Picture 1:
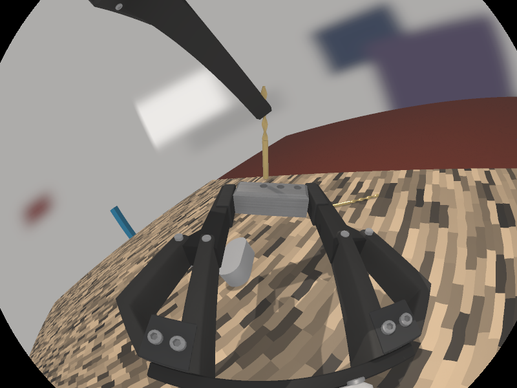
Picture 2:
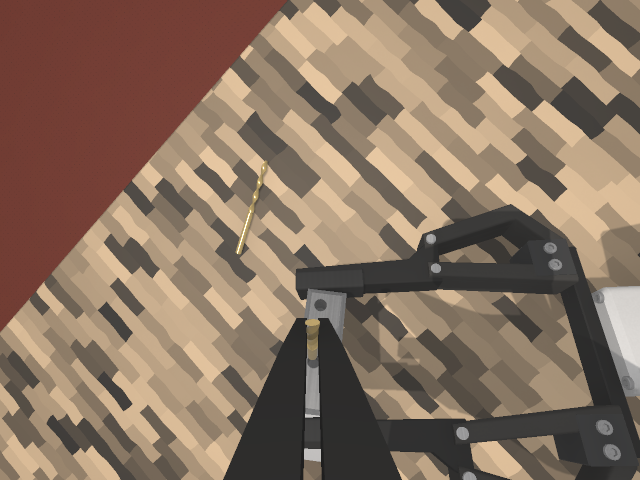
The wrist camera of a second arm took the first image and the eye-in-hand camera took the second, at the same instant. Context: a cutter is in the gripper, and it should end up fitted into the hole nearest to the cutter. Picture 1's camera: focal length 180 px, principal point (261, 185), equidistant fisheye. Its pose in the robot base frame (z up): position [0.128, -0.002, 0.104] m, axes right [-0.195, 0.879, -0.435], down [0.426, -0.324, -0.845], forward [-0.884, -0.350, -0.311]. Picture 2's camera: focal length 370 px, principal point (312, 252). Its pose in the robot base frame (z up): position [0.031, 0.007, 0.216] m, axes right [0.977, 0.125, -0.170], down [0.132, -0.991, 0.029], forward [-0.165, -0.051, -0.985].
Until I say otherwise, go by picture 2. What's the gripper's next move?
Move the cutter 1.6 mm toward the bottom of the picture. Then guide it straight in.
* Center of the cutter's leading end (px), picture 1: (265, 178)
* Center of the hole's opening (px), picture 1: (263, 185)
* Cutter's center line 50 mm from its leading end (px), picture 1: (264, 106)
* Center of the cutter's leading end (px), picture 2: (312, 355)
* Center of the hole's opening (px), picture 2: (313, 361)
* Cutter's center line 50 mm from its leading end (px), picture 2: (312, 332)
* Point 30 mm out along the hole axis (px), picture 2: (313, 351)
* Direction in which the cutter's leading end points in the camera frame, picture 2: [0.00, 0.39, 0.92]
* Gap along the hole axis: 5.9 mm
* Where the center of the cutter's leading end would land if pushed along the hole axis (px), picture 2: (312, 357)
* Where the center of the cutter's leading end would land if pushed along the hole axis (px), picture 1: (265, 185)
